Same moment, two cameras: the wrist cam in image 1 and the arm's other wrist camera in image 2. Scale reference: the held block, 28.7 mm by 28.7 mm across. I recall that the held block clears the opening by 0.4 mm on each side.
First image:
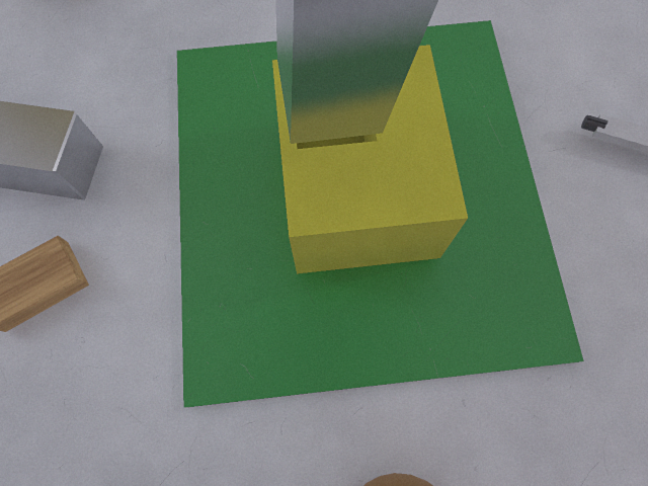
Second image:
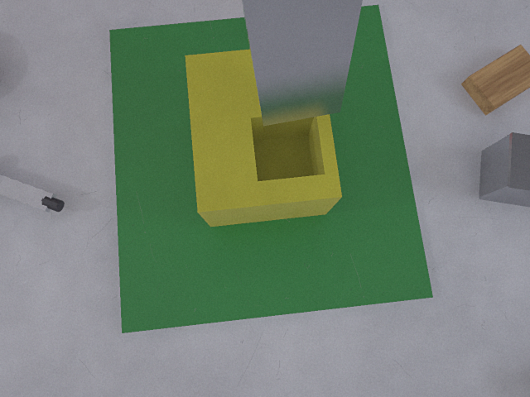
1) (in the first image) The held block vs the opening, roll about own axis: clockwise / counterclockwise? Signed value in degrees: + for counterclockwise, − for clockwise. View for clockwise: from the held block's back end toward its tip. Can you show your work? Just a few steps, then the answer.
Across its tip, its midline runs from [286, 102] to [371, 92]
Matched to the opening, that would run from [286, 100] to [371, 94]
So it's rolled about 3° counterclockwise
Answer: 3
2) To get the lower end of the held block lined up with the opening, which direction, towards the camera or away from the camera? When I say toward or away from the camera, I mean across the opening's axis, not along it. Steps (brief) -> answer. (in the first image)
The first image: tip at [329, 97], opening at [332, 110]
The second image: tip at [294, 87], opening at [287, 145]
Let g be the gap along the axis, d the offset away from the first image's camera, and s the offset to the right in the first image
s ≈ -1.2 mm
In the first image it looks 4.0 mm out along the axis: 0.55 g + 0.83 d = 4.0
In the second image it looks 22.3 mm out along the axis: 0.33 g - 0.93 d - 0.16 s = 22.3
Solving: g = 28.1 mm, d = -13.8 mm
Answer: Away
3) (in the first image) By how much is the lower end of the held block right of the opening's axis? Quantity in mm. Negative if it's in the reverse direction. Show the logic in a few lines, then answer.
Tip at [329, 97], opening at [332, 110]
Gap along the axis ≈ 28.0 mm
Pushed straight in, it lands at [329, 143]
Its miss has a component of 3.1 px left
Scale that way ≈ 2.71 px/mm
Offset = 3.1 / 2.71 = 1.1 mm
Answer: -1.1
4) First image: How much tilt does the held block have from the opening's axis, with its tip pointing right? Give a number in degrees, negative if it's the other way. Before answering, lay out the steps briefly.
Tip at [329, 97]
30 mm back along its center line: [339, 38]
If it were straight, that would be at [329, 27]
The difference has a component of 9.7 px right
At about 3.9 px/mm, that's 9.7 / 3.9 = 2.5 mm
Its back end leans asin(2.5 / 30) = 5° that way, so its tip points left
Answer: -5
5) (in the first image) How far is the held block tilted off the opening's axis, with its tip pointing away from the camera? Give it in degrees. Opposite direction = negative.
6
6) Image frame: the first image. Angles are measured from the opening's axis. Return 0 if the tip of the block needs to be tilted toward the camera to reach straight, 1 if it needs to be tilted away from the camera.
0
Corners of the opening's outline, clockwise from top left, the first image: [289, 81], [366, 74], [377, 141], [297, 149]
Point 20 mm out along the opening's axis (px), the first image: [333, 76]
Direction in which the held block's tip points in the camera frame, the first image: [-0.07, 0.23, 0.97]
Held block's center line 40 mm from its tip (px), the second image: [294, 10]
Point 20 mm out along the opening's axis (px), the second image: [290, 129]
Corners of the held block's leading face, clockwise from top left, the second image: [254, 63], [322, 51], [337, 111], [265, 124]
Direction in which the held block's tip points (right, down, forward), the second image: [0.07, 0.30, 0.95]
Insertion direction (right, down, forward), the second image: [-0.01, 0.20, 0.98]
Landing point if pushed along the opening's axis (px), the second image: [289, 116]
